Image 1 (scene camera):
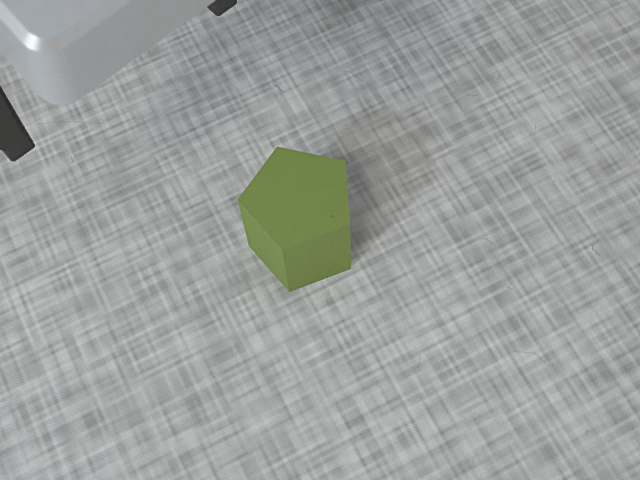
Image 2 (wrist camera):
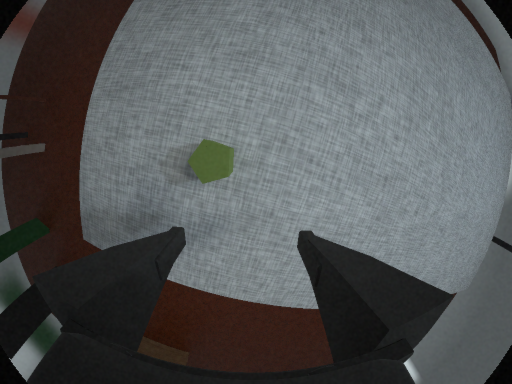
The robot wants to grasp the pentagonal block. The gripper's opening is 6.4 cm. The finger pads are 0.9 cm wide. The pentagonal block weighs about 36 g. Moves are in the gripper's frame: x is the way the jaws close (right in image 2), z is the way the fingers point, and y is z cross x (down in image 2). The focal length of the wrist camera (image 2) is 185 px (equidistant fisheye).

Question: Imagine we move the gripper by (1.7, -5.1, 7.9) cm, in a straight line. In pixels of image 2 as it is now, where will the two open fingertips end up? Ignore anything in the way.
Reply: (230, 145) and (300, 148)

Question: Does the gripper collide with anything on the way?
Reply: Yes.
